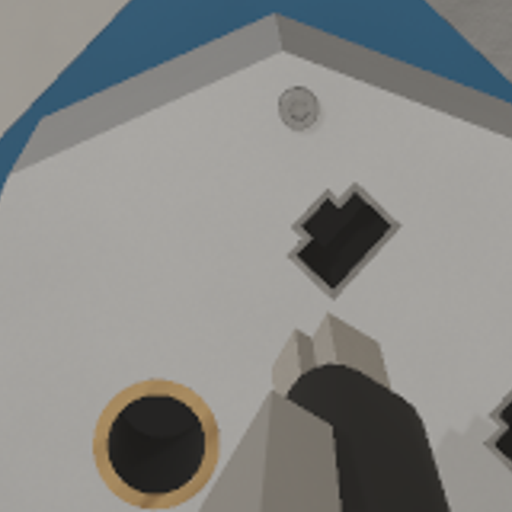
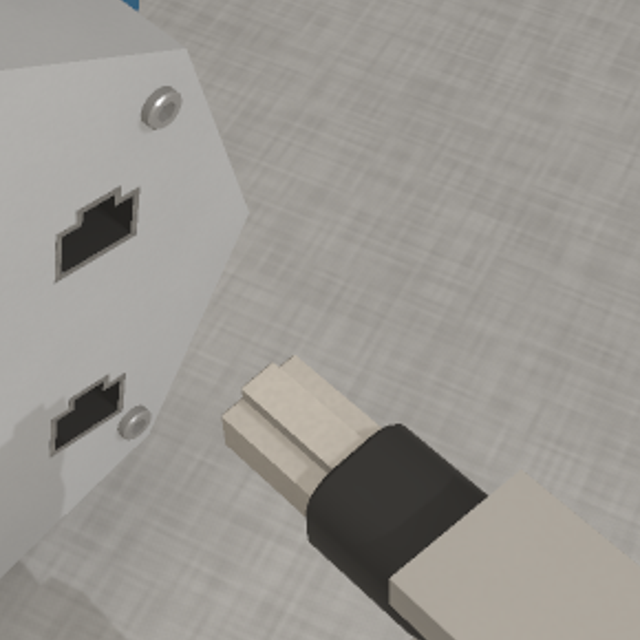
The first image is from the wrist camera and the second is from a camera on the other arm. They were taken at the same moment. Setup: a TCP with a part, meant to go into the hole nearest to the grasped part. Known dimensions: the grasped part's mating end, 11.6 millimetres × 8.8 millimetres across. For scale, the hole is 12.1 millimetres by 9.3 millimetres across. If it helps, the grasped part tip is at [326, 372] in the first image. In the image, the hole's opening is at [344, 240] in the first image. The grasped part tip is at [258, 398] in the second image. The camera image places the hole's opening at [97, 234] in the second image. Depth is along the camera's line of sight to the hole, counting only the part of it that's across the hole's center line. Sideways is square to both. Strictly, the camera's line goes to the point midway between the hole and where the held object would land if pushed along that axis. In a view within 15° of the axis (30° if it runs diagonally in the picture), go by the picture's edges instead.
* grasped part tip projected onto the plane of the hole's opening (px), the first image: [305, 249]
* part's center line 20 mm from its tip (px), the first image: [344, 481]
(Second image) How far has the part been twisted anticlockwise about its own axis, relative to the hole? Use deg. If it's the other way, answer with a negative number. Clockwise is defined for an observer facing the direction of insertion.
13
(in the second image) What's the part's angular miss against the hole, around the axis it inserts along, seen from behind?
13 degrees counterclockwise
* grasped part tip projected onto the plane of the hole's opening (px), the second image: [70, 233]
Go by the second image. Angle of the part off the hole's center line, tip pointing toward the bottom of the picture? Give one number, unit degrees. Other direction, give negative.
0
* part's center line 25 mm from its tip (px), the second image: [420, 540]
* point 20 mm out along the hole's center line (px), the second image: [202, 326]
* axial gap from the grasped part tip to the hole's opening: 34.0 mm
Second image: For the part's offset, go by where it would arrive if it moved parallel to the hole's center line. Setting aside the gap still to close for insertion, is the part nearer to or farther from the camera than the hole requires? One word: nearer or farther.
nearer
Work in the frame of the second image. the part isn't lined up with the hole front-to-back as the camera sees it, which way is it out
forward, toward the camera
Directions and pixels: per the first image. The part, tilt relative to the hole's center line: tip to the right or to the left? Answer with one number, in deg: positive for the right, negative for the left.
0
